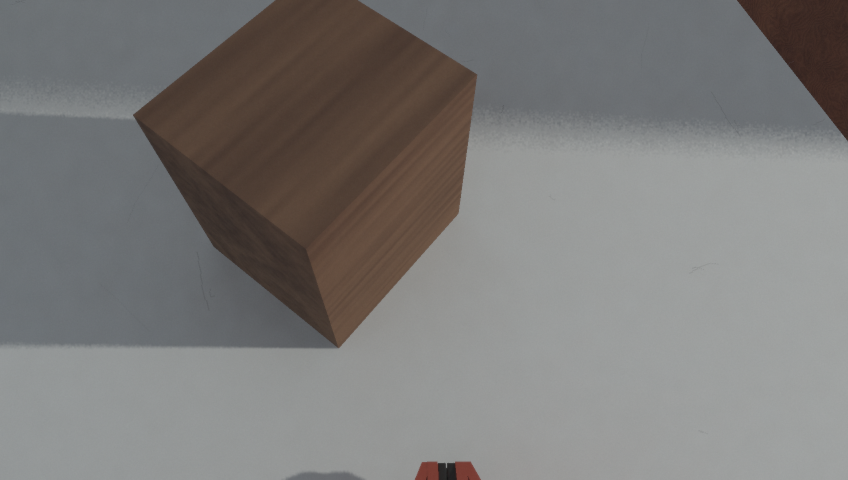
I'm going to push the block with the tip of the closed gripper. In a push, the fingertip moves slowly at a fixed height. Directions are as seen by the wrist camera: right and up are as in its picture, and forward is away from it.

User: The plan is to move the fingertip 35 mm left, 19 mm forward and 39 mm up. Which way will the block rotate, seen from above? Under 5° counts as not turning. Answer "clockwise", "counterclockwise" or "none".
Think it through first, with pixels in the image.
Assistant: The push goes from (446, 470) to (305, 291).
In the image, it goes mostly up.
The center of mass is at (326, 173). Projected to the push's height, it's at (333, 208).
The push's line passes left of the center of mass.
Pushing up, left of the center of mass, turns it clockwise.
Answer: clockwise
